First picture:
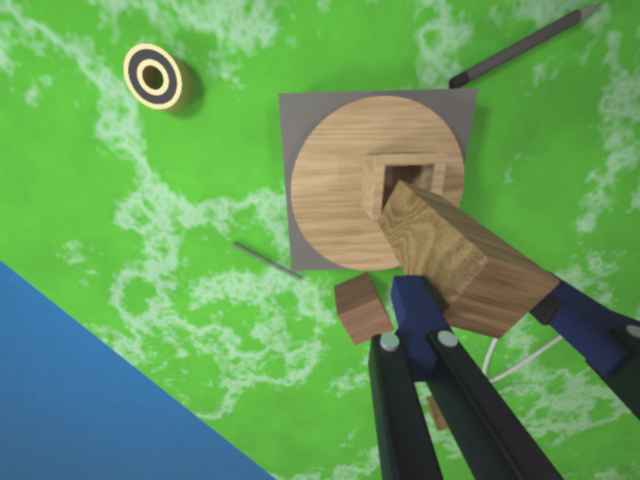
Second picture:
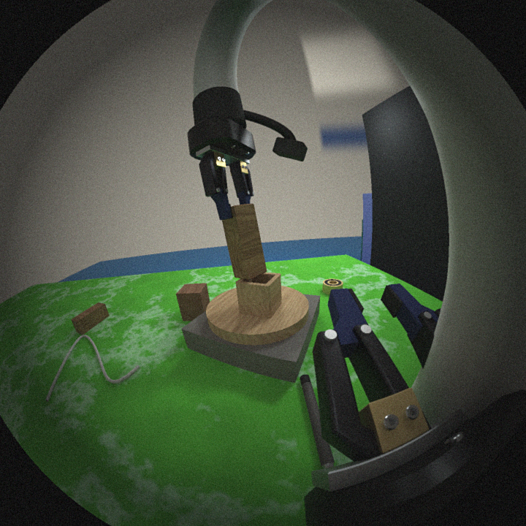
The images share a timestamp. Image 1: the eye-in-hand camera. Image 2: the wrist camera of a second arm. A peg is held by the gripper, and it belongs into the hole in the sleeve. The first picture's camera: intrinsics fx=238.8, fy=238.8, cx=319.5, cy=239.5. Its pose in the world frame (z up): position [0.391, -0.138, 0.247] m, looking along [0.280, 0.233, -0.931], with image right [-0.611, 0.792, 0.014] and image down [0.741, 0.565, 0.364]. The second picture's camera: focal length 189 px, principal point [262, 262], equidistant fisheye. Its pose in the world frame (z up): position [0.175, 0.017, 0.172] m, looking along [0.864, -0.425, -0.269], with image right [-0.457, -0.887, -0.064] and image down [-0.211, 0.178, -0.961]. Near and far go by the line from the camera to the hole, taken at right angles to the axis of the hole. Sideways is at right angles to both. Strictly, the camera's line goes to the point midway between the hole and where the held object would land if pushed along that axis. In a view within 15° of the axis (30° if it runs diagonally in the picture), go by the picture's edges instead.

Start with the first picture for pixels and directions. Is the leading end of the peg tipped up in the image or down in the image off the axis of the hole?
Up
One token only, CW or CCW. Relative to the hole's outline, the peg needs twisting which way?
CCW
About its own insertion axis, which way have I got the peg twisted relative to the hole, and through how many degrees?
Clockwise, through 21.2 degrees.
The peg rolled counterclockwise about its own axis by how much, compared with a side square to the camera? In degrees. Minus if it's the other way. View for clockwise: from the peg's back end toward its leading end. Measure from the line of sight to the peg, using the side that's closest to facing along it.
24.2
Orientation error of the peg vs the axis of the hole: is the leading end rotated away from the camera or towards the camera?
Towards
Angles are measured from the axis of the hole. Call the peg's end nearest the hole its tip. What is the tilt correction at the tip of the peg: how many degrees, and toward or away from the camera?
3.9° away from the camera
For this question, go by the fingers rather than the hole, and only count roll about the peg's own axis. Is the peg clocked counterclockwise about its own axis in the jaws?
No
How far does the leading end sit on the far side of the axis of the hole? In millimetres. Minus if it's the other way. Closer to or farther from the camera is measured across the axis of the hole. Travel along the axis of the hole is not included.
5.4
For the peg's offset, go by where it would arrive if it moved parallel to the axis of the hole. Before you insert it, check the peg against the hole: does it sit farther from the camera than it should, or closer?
Farther
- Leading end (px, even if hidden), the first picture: [407, 208]
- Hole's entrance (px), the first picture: [408, 190]
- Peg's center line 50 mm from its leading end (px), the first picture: [443, 247]
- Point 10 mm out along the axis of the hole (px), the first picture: [414, 193]
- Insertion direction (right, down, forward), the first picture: [-0.01, -0.36, 0.93]
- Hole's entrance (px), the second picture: [258, 277]
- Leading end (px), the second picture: [250, 275]
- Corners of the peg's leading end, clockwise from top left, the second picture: [235, 277], [251, 271], [265, 272], [249, 279]
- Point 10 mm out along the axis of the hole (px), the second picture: [258, 270]
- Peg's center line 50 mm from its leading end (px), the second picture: [242, 236]
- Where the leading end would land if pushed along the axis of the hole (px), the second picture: [250, 277]
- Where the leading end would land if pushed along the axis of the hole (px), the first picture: [406, 207]
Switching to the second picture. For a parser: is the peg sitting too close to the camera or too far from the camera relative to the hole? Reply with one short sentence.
It is too far from the camera.
